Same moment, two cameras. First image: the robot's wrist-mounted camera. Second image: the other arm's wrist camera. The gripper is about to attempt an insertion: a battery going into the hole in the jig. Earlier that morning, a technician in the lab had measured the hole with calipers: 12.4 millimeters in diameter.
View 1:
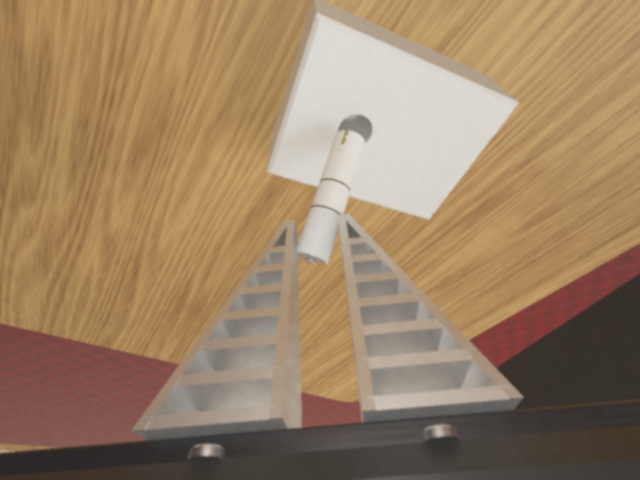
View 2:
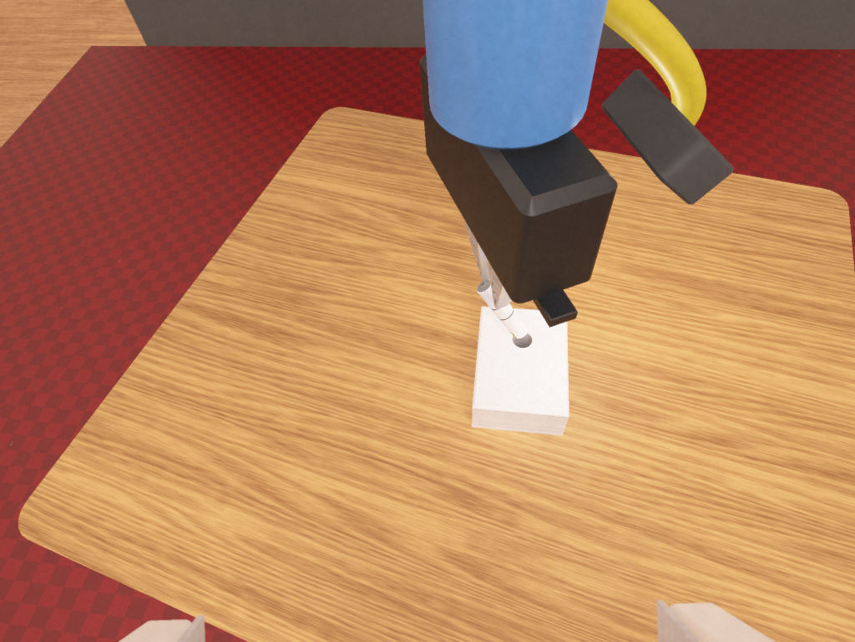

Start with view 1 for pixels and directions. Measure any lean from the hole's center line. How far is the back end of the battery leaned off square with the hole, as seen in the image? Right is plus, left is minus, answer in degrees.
-26°

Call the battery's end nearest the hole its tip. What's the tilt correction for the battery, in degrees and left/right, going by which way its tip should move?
26° left
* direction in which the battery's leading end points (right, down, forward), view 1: [0.30, -0.91, 0.28]
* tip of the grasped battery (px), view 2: [521, 332]
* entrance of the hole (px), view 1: [355, 131]
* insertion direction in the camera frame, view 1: [-0.04, -0.69, 0.72]
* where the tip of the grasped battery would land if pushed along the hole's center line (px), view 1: [348, 132]
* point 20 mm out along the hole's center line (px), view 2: [525, 321]
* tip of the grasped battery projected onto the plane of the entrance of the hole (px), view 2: [520, 336]
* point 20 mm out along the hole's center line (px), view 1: [362, 161]
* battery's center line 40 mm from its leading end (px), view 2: [487, 290]

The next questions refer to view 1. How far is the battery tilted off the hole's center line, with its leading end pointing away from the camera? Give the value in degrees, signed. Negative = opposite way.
-24

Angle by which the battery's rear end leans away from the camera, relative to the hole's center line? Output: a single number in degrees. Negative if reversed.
24
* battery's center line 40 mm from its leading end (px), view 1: [315, 246]
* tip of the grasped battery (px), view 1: [350, 139]
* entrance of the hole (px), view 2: [522, 339]

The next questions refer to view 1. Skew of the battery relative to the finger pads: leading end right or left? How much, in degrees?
right, 22 degrees
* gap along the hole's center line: 5.1 mm

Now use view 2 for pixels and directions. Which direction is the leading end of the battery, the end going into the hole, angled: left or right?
right

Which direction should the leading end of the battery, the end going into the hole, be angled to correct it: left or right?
left
